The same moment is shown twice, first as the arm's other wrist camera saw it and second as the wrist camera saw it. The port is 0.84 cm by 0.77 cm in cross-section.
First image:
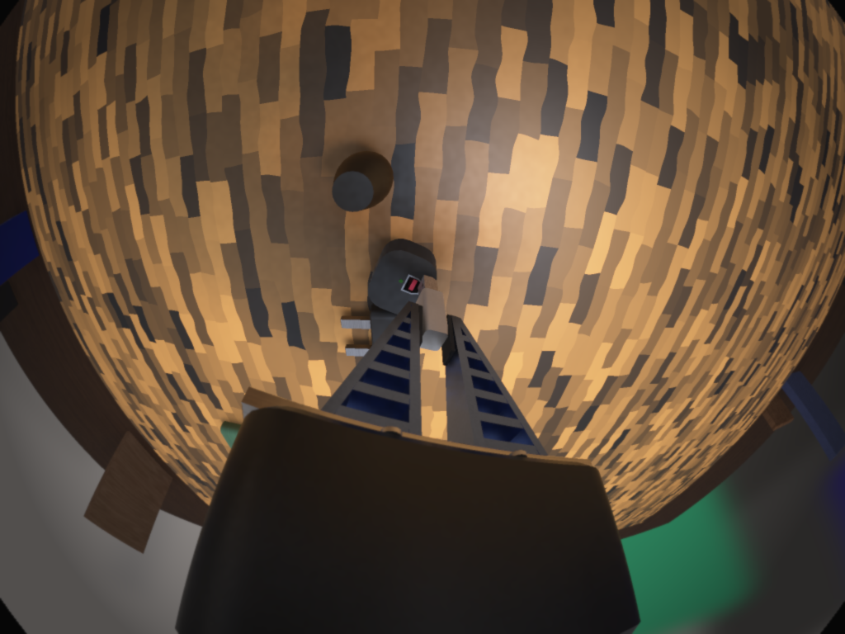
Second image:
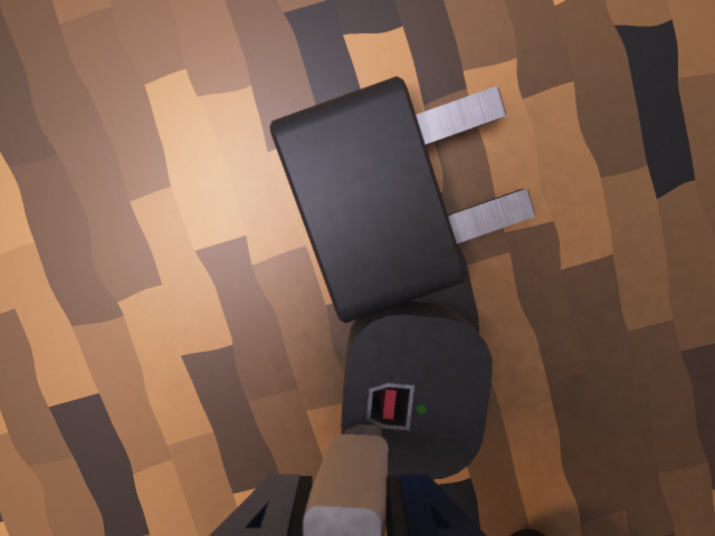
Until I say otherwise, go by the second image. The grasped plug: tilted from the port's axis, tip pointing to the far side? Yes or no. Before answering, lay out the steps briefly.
If it were straight, the grasped plug would be seen about 28° from end-on
It's seen about 20° from end-on
Its back end leans 28 - 20 = 8° to the near side, so its tip points to the far side
Answer: Yes
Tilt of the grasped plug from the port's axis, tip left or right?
Right
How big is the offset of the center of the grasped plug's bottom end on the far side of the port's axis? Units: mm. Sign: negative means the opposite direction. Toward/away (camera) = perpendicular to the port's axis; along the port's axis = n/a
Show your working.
The second image: tip at (363, 443), port at (389, 406)
The first image: tip at (427, 282), port at (413, 285)
Let g be the gap along the axis, d the offset away from the second image's camera, and s the offset to the right in the second image
s ≈ -6.3 mm
In the second image it looks 6.4 mm out along the axis: 0.41 g + 0.91 d + 0.07 s = 6.4
In the first image it looks -1.9 mm out along the axis: 0.49 g - 0.86 d - 0.16 s = -1.9
Solving: g = 4.1 mm, d = 5.7 mm
Answer: +5.7
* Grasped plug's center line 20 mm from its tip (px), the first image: (430, 310)
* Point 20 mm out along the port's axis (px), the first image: (411, 307)
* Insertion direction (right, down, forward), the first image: [0.00, -0.56, 0.83]
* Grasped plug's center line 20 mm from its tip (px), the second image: (354, 488)
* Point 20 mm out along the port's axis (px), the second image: (398, 455)
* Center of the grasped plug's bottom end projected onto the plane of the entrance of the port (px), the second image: (363, 434)
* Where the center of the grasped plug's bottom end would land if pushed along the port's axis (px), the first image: (427, 278)
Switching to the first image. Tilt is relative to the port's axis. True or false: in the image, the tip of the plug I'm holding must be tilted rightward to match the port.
True
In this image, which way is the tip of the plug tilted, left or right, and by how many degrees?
Left, 3 degrees
